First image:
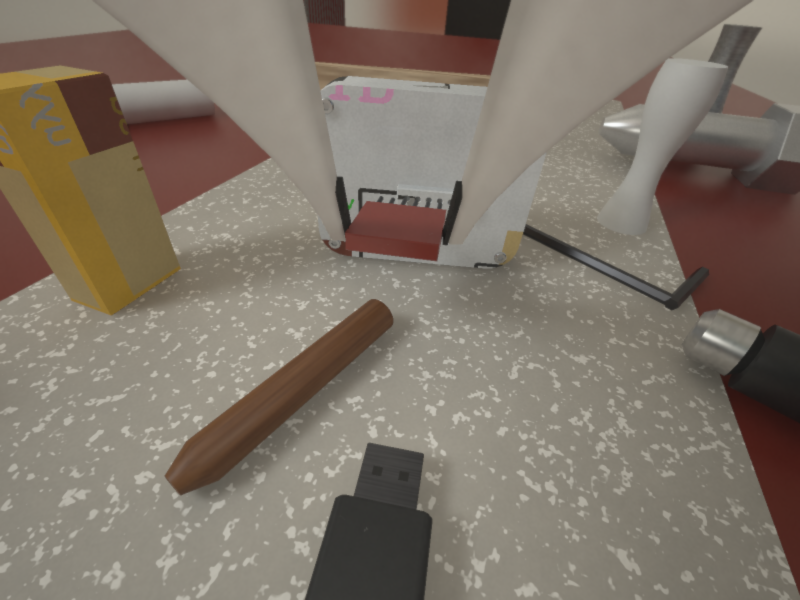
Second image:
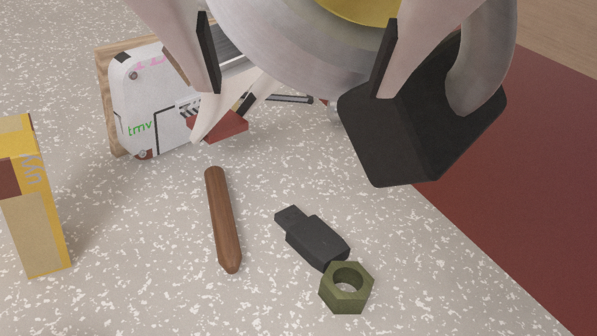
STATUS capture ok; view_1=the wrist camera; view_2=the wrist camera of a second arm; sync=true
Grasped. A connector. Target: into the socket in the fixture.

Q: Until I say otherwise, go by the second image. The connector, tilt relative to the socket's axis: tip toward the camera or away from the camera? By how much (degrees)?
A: away, 7°

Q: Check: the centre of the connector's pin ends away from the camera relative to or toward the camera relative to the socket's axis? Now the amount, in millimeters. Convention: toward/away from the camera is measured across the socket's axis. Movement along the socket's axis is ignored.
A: toward, 7.4 mm

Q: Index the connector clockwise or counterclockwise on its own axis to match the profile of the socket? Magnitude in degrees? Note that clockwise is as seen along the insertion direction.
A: clockwise, 1°
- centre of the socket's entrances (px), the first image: [434, 201]
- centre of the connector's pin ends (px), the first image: [410, 201]
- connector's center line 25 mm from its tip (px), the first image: [394, 238]
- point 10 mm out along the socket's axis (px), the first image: [433, 215]
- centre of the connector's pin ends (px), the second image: [196, 107]
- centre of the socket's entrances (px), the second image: [197, 101]
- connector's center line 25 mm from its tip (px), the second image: [224, 128]
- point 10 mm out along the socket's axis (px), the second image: [209, 109]
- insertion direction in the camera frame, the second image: [-0.71, -0.49, 0.50]
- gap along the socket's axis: 8.9 mm
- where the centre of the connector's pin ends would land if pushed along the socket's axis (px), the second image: [185, 100]
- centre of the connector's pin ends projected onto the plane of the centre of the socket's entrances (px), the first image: [412, 189]
